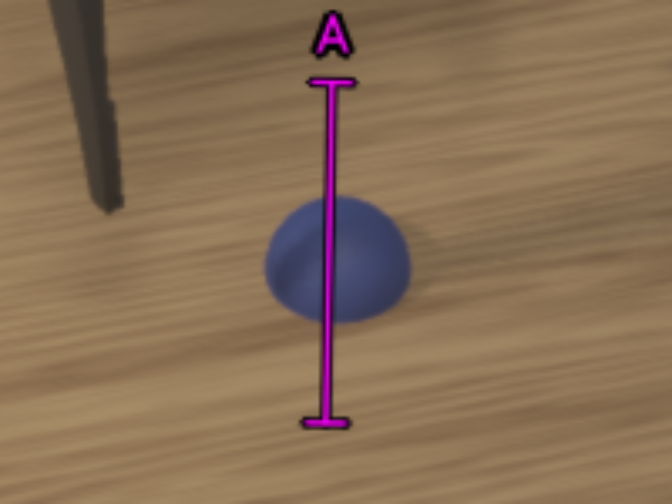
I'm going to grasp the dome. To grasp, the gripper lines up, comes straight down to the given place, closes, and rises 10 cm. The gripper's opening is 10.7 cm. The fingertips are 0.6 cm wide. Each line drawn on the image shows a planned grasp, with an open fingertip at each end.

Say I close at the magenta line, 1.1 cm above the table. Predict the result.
It slips out of the fingers as they lift.
